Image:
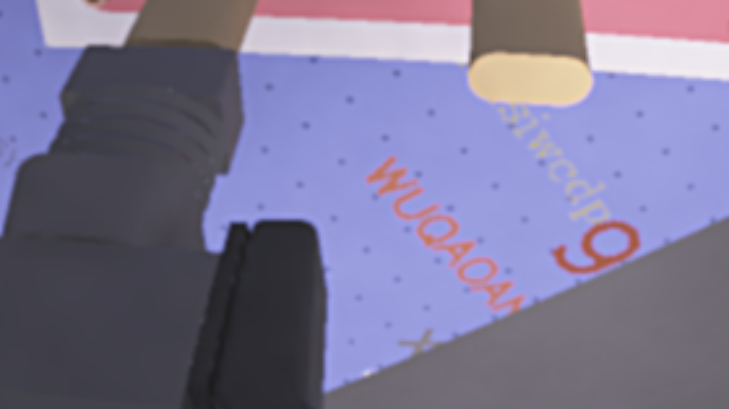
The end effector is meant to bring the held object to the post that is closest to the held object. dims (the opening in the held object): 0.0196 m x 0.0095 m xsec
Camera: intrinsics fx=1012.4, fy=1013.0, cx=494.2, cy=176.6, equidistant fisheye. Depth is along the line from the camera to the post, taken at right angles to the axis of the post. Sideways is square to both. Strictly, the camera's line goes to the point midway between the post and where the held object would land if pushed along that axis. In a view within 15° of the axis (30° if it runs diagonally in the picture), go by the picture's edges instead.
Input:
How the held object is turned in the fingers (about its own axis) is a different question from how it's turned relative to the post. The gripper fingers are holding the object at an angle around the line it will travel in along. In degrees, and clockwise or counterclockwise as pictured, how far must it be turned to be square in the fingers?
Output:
4 degrees, counterclockwise
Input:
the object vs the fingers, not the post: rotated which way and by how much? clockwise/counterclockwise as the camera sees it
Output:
clockwise, 4°
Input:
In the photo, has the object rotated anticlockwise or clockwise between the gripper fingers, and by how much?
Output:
It has rotated 4° clockwise between the fingers.
